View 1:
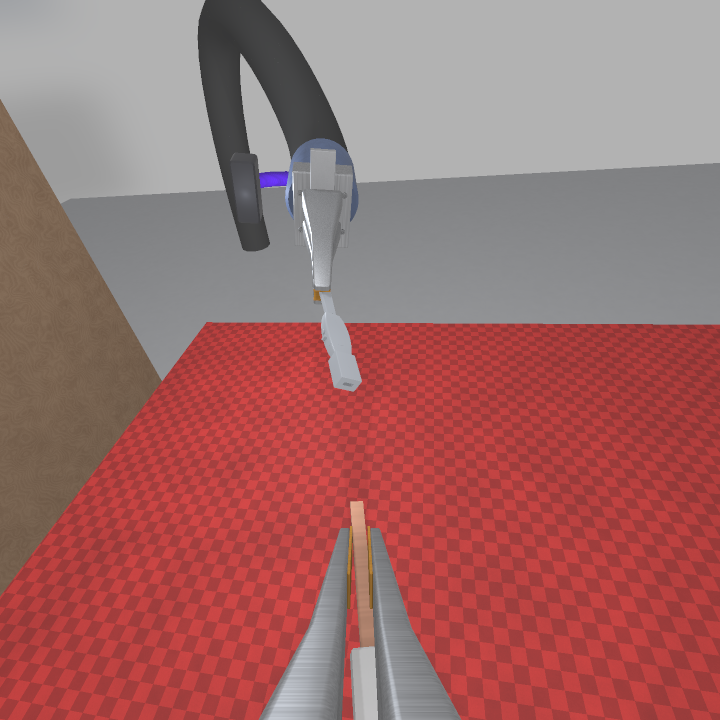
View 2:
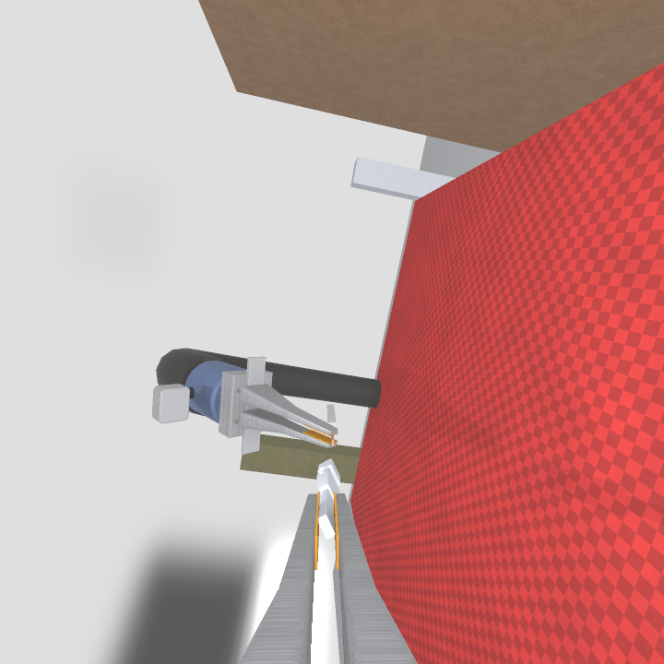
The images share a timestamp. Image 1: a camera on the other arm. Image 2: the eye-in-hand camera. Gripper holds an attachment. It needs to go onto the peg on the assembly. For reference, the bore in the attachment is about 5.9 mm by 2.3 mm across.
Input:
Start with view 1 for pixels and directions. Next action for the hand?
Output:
Tilt the attachment's rear end 7 deg right and 2 deg farther from the camera, pivoting on its leading end. Roll it 26 deg clockwise, as seen from its rear end. Shift the attachment 1 mm left and 3 mm farther from the camera. Then guide it straight on.
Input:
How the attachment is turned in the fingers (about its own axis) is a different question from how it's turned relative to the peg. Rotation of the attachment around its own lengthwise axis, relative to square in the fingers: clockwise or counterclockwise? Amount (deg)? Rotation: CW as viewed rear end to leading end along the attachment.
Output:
Counterclockwise, 26 deg
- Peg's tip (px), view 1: [356, 502]
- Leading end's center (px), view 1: [348, 384]
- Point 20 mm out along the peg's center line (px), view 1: [353, 461]
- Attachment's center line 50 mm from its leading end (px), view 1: [332, 324]
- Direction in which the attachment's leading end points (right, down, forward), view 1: [0.21, 0.71, -0.67]
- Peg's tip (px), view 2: [332, 443]
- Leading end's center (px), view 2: [329, 470]
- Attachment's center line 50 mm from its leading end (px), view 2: [328, 492]
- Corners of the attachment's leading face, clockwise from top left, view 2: [318, 464], [331, 458], [340, 476], [327, 483]
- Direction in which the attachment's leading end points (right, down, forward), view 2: [0.01, 0.16, 0.99]
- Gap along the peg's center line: 65 mm
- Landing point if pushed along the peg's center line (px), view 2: [328, 443]
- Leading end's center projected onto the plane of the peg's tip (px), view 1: [357, 498]
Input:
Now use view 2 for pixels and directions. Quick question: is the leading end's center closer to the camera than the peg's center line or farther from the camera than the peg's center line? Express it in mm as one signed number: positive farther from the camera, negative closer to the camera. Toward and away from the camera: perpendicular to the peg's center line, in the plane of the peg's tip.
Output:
0
